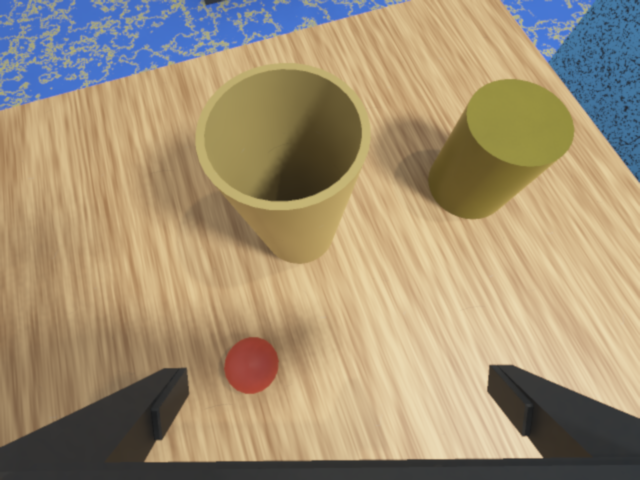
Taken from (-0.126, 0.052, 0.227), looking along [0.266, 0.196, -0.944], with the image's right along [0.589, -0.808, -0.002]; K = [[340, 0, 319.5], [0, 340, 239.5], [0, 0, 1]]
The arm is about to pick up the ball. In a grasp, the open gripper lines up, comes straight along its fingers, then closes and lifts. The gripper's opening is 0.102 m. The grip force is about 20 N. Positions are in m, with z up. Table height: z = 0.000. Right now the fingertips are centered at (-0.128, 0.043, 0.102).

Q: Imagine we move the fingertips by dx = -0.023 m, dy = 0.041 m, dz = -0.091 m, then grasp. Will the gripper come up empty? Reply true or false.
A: false
